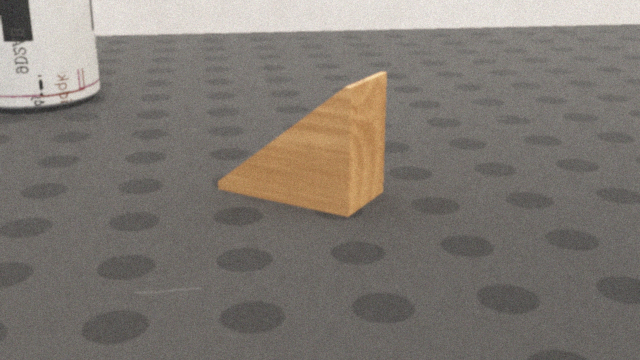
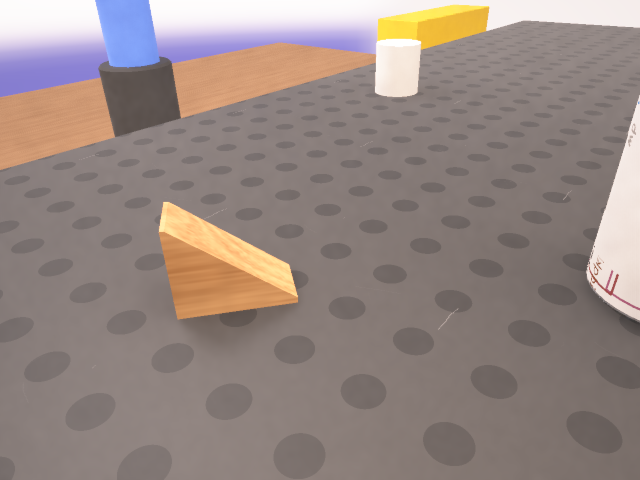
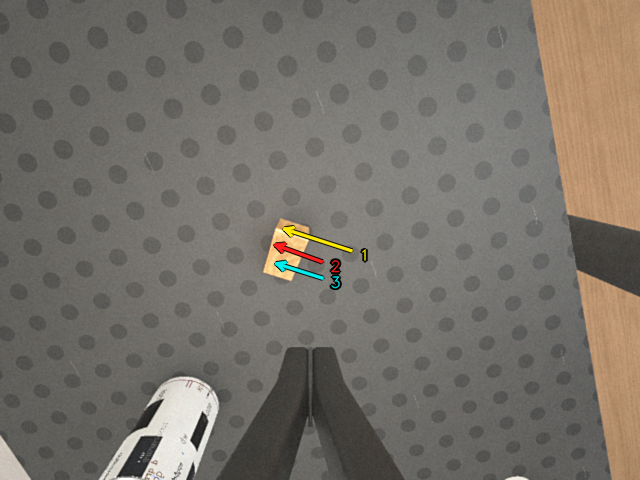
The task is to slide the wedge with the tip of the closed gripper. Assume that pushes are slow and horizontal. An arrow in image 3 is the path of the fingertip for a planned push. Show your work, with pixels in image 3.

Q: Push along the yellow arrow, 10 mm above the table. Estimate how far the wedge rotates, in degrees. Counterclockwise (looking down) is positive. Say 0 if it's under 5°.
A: Center of mass: (287, 246)
Path: (351, 250) to (284, 229)
Looking along the push, its line passes 13 mm right of the center of mass.
Pushing on the right turns it counterclockwise.
Answer: 57
